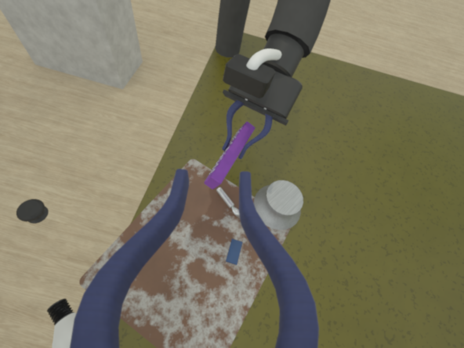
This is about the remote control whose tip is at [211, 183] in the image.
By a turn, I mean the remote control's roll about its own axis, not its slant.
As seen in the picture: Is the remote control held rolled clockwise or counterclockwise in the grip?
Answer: clockwise

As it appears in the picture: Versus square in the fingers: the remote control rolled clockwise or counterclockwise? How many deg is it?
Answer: clockwise, 18°

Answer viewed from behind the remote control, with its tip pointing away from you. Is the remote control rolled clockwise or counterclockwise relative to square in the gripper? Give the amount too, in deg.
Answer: counterclockwise, 18°
